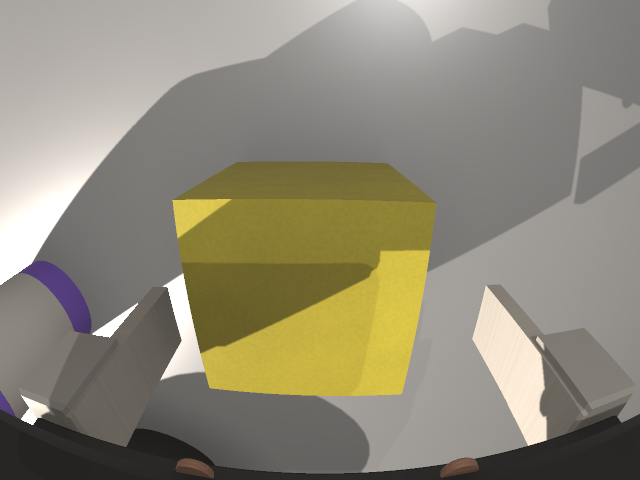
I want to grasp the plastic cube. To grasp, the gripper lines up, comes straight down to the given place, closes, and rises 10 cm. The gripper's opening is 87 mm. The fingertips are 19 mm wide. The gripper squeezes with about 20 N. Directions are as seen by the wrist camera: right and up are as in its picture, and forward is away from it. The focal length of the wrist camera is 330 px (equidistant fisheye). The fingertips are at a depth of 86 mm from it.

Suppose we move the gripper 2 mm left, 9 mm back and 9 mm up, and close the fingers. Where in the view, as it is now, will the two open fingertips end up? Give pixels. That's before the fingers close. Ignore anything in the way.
(152, 286) and (488, 284)

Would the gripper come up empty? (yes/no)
no

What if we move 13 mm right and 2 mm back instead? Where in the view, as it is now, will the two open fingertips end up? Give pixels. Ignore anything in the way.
(214, 317) and (517, 310)

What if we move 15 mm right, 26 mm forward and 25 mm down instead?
(246, 366) and (476, 359)

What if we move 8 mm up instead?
(174, 286) and (479, 284)

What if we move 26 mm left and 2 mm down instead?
(106, 315) and (392, 325)

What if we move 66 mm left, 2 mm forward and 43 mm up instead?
(33, 182) and (246, 160)
